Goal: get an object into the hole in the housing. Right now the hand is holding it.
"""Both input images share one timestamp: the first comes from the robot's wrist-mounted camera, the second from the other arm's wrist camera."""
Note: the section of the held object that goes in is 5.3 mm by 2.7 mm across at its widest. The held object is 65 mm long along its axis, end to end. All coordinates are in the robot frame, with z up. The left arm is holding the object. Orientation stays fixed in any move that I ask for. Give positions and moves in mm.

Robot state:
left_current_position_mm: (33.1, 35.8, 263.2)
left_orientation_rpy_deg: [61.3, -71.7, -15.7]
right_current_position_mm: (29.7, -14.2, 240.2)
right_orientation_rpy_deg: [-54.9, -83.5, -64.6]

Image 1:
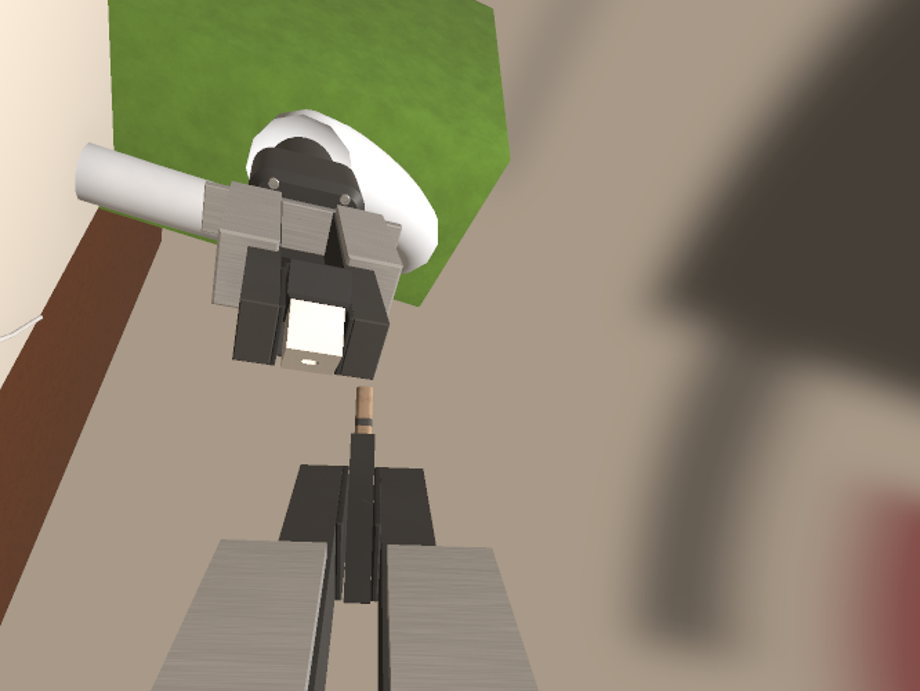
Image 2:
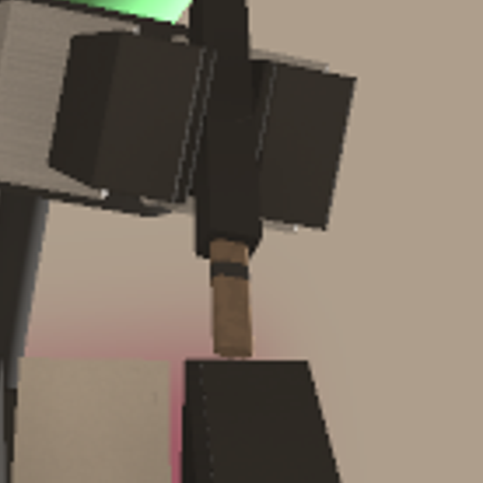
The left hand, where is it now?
(33.1, 35.8, 263.2)
